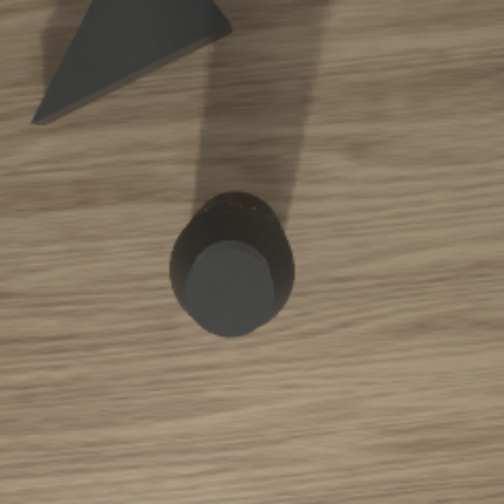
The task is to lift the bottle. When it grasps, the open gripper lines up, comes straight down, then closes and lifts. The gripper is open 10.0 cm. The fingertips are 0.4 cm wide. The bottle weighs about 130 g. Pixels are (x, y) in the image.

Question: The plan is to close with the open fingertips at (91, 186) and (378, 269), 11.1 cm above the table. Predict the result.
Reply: A finger catches its edge, and pushes it aside.
